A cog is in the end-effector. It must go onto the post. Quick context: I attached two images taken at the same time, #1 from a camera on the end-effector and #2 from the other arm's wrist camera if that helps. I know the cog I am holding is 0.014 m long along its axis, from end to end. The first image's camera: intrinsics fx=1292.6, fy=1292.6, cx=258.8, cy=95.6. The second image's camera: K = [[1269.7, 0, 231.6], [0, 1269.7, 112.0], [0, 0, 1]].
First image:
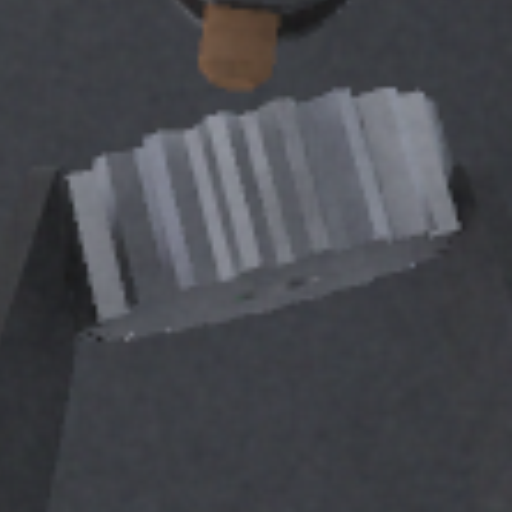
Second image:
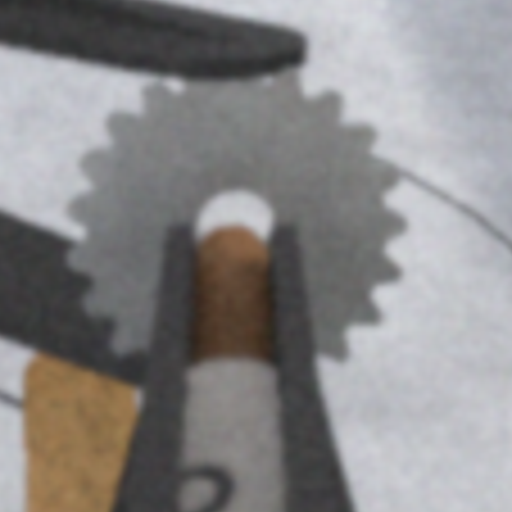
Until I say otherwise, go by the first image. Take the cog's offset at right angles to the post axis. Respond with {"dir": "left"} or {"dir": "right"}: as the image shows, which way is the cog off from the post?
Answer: {"dir": "right"}
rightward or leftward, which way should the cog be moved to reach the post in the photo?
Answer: leftward
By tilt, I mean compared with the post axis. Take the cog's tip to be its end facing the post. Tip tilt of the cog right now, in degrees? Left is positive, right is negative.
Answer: +21.4°
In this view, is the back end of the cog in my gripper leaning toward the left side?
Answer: No
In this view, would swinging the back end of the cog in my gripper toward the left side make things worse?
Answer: No
